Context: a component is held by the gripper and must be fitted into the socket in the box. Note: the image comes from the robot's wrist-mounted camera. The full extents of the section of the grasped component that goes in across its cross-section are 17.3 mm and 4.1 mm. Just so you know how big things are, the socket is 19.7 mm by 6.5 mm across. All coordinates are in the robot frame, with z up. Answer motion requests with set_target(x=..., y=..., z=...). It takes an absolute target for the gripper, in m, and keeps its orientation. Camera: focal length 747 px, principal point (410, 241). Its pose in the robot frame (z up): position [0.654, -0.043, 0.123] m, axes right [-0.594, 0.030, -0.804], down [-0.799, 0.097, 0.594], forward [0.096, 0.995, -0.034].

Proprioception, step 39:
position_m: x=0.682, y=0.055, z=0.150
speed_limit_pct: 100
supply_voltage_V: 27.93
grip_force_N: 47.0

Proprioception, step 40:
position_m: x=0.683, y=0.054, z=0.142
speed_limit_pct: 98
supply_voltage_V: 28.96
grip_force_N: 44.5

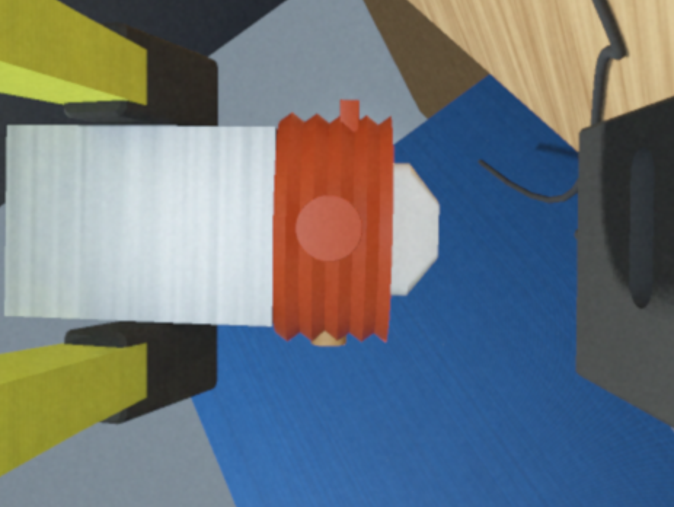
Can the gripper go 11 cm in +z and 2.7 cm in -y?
set_target(x=0.683, y=0.027, z=0.252)

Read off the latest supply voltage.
28.96 V
